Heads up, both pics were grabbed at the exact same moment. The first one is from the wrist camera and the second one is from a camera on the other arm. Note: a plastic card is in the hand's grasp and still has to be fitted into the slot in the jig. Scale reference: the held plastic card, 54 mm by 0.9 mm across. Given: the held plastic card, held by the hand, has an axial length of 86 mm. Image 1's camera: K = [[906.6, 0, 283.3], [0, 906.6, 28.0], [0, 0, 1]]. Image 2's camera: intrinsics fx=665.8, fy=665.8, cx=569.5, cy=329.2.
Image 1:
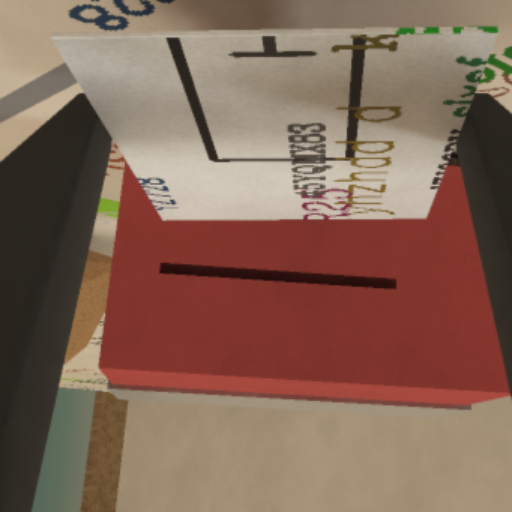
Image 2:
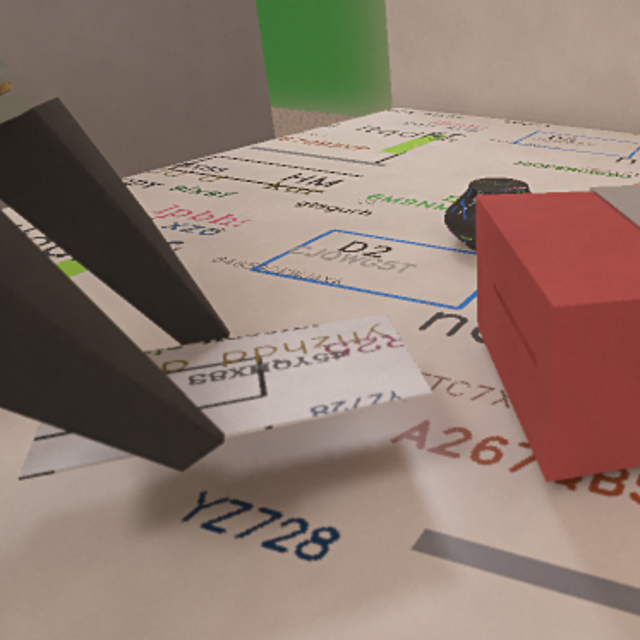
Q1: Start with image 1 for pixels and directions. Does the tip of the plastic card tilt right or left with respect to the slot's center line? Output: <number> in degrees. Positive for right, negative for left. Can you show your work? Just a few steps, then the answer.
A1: Tip at (293, 217)
50 mm back along its center line: (284, 134)
If it were straight, that would be at (328, 138)
The difference has a component of 43.5 px left
At about 6.37 px/mm, that's 43.5 / 6.37 = 6.8 mm
Its rear end leans asin(6.8 / 50) = 8° that way, so its tip points right
=> 8
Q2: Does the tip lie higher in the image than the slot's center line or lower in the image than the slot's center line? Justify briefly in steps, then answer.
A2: Tip at (293, 217), slot at (279, 276)
Gap along the axis ≈ 31.2 mm
Pushed straight in, it lands at (279, 249)
Its miss has a component of 26.1 px toward the top of the picture
Scale that way ≈ 4.31 px/mm
Offset = 26.1 / 4.31 = 6.1 mm
=> Higher
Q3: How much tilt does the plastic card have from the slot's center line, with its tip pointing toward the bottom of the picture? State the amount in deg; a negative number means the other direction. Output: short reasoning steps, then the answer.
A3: Tip at (293, 217)
50 mm back along its center line: (284, 134)
If it were straight, that would be at (328, 138)
The difference has a component of 4.3 px toward the top of the picture
At about 6.1 px/mm, that's 4.3 / 6.1 = 0.7 mm
Its rear end leans asin(0.7 / 50) = 1° that way, so its tip points toward the bottom of the picture
=> 1
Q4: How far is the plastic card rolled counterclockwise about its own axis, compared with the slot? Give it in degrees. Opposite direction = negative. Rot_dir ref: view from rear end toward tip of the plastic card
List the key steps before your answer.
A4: Across its tip, its midline runs from (169, 218) to (419, 216)
Matched to the slot, that would run from (170, 212) to (419, 222)
So it's rolled about 3° counterclockwise
=> 3
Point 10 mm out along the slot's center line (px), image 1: (283, 267)
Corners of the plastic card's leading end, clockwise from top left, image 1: (169, 216), (418, 214), (419, 218), (169, 220)
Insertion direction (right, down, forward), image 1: [-0.10, 0.43, 0.90]
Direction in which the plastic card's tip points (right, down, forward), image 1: [0.04, 0.45, 0.89]
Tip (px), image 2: (407, 349)
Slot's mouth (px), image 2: (512, 320)
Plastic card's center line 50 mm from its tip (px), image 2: (214, 384)
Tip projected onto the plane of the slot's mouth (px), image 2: (512, 338)
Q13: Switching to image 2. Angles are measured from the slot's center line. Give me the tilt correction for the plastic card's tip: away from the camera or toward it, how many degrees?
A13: Toward the camera, 7°
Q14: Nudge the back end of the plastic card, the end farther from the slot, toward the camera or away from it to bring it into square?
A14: Away from it
